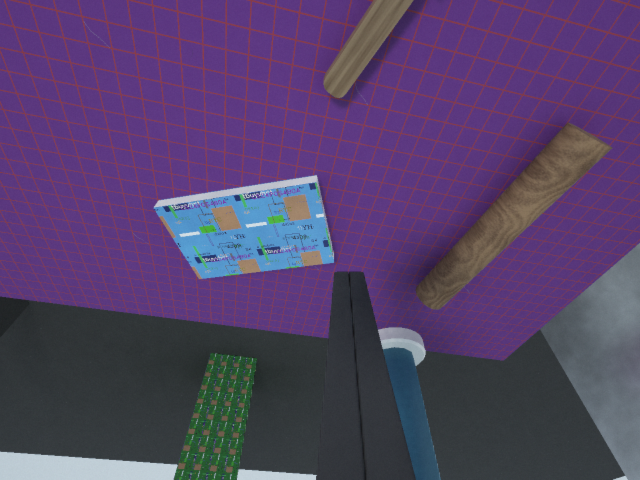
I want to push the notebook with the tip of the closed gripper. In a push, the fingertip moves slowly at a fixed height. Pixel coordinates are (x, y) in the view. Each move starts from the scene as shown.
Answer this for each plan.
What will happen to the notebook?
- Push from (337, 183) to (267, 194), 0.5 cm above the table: It slides, and turns counterclockwise by about 15° (seen from above).
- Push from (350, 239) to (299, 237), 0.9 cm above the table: It slides along with almost no turn.
